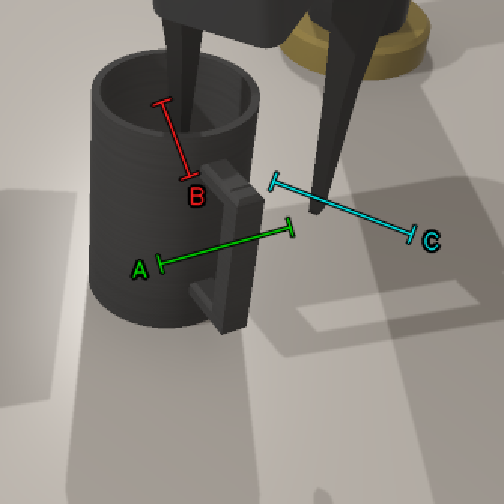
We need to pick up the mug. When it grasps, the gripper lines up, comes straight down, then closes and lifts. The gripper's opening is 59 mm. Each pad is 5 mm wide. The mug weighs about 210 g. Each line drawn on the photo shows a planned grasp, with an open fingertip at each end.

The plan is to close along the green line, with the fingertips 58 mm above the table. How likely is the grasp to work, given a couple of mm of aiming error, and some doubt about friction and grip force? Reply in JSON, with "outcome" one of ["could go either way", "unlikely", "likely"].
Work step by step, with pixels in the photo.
Open fingertips: (160, 264) and (290, 227)
Way in: clear.
The fingers overlap it by 31 mm from their tips.
Width at the pads: 11 mm
Once gripped, the pads press on it head-on.
Weight: about 210 g
Center of mass: (174, 209), 43 mm horizontally from the middle of where it's gripped
The pads can hold that.
Answer: {"outcome": "likely"}
